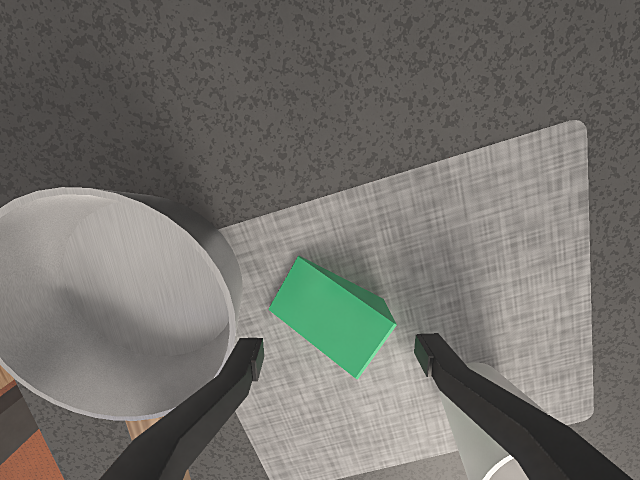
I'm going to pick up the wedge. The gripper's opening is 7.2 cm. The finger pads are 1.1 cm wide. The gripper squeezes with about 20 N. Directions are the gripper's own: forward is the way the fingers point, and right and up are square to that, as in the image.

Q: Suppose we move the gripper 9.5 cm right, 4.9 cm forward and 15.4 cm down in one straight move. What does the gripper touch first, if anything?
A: The cup

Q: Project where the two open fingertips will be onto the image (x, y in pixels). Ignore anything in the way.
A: [406, 465] and [493, 462]

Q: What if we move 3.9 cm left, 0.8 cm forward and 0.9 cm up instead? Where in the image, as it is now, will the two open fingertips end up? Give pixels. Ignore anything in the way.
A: [186, 323] and [331, 320]

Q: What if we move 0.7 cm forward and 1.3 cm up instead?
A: [264, 315] and [411, 311]

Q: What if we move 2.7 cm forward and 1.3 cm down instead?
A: [274, 335] and [396, 332]

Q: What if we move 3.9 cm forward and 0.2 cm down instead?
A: [275, 307] and [391, 305]
